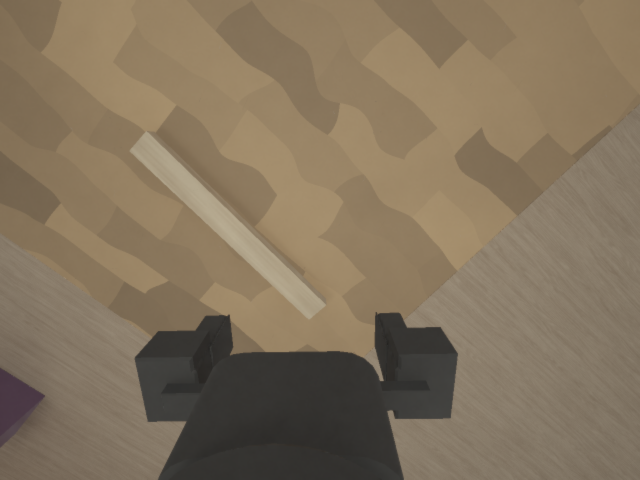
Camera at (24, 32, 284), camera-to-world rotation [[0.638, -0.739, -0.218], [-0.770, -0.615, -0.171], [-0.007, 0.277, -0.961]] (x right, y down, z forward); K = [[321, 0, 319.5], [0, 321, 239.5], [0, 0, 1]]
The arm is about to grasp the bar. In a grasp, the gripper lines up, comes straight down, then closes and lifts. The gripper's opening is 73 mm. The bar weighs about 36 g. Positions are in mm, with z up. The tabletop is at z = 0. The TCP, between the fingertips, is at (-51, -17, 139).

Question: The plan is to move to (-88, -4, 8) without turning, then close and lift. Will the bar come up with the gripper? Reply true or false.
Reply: true

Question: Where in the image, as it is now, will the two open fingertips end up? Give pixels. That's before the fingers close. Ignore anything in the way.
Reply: (235, 270) and (314, 269)

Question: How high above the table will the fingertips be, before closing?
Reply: 8 mm
